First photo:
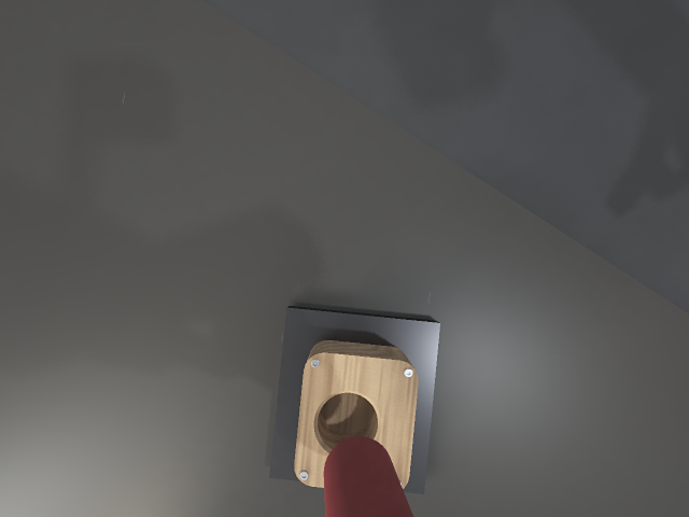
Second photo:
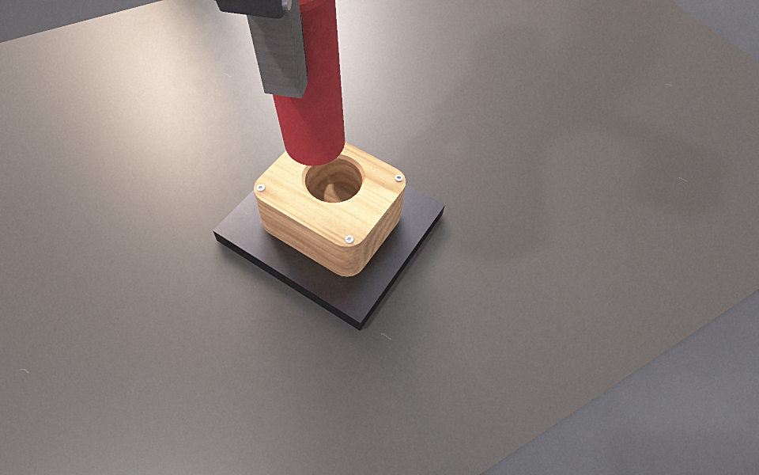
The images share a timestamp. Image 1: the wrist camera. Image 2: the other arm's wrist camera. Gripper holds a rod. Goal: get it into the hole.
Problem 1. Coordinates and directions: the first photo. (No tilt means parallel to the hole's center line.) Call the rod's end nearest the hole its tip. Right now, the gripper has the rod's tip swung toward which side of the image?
Left
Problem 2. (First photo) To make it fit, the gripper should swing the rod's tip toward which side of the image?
Right
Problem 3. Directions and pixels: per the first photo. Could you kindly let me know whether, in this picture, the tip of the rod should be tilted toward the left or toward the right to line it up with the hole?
The tip should be tilted toward the right.
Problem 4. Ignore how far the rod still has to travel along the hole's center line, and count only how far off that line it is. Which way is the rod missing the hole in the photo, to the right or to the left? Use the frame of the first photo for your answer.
It's missing it to the right.
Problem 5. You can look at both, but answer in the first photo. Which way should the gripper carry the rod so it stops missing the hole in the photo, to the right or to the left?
It should carry it to the left.
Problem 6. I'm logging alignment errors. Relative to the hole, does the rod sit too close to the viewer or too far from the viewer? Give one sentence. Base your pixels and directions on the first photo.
It sits too far from the viewer.
